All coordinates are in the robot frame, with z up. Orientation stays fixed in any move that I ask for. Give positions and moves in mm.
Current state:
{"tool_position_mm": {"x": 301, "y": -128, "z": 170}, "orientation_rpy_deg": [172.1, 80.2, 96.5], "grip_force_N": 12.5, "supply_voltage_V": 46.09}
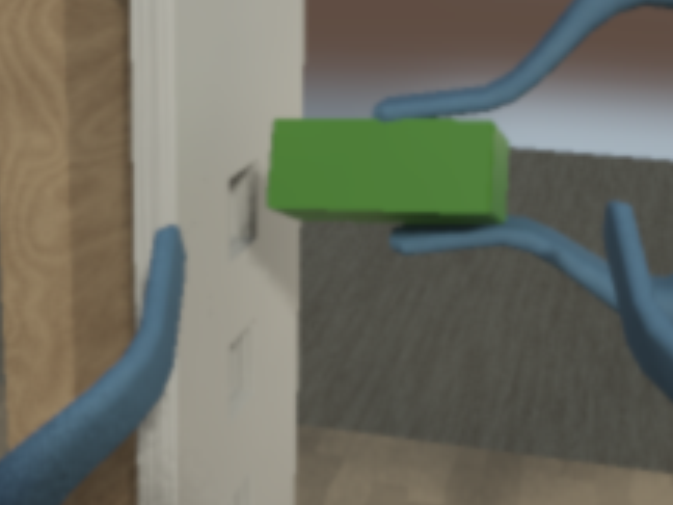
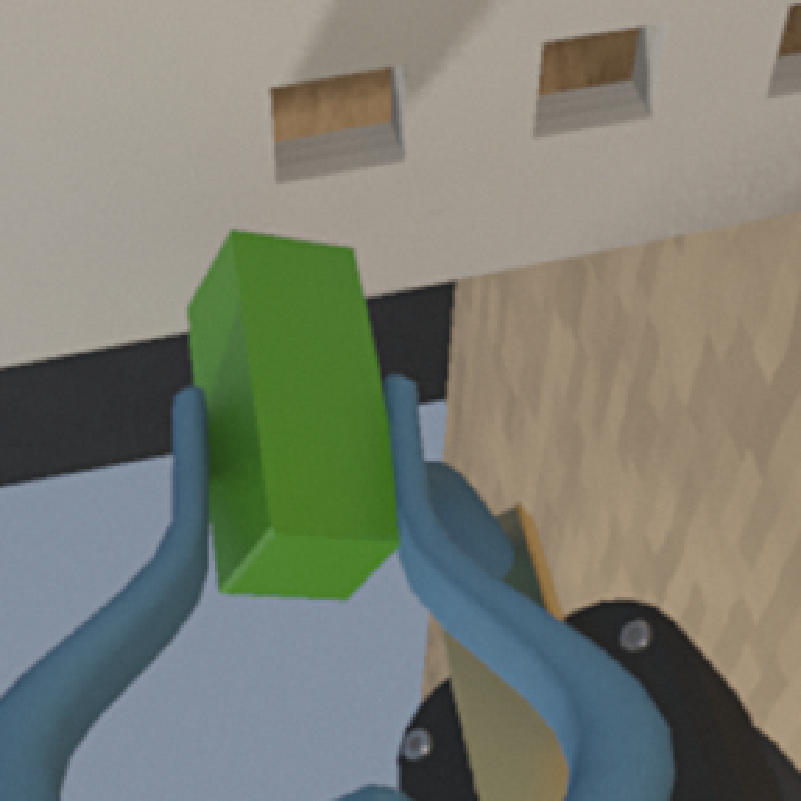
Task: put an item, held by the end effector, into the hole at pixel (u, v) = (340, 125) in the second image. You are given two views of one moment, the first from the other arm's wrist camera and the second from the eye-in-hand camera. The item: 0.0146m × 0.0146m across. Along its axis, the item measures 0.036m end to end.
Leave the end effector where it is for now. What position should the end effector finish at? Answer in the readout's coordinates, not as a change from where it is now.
{"x": 301, "y": -128, "z": 170}
